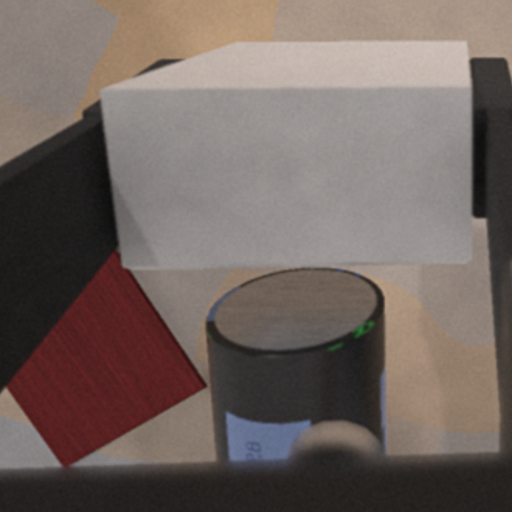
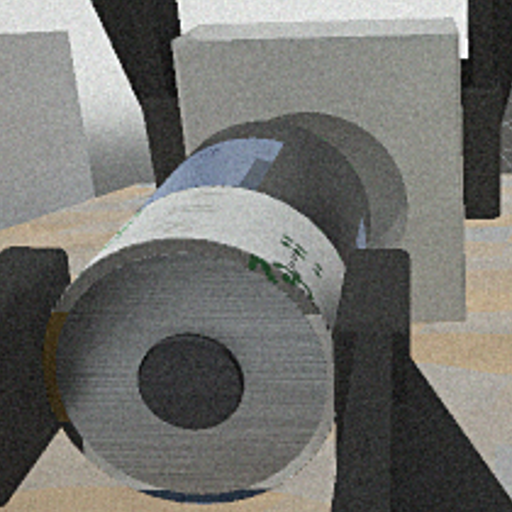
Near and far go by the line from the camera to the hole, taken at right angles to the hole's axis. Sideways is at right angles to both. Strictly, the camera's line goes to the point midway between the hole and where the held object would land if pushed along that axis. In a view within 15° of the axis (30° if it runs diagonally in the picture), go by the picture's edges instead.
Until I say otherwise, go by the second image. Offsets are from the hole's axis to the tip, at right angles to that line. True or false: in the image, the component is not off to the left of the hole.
False

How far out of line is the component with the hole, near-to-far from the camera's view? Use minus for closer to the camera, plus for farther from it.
-2.0 mm
